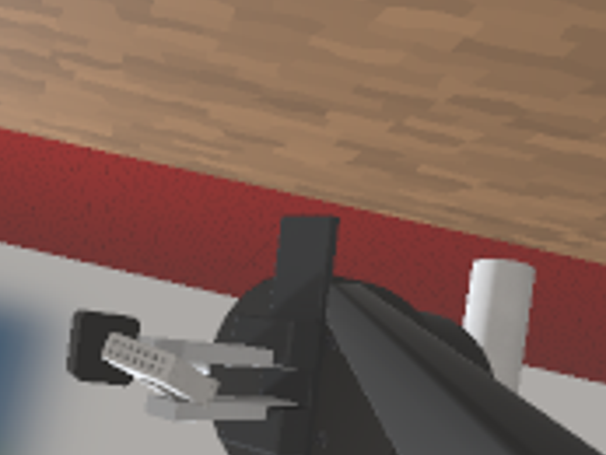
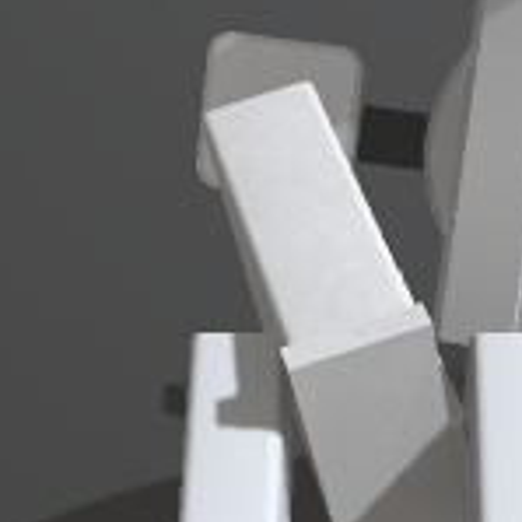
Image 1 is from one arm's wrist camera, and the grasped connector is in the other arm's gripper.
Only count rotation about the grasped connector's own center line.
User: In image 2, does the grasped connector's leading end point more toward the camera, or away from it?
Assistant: away
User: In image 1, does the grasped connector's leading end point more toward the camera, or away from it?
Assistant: toward
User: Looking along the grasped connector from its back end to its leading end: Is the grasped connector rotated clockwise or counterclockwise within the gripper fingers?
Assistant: counterclockwise
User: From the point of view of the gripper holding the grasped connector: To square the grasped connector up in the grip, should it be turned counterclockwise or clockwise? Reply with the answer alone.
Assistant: clockwise
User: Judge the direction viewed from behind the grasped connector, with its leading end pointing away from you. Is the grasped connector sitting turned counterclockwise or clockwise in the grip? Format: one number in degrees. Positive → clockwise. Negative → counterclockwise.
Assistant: -9
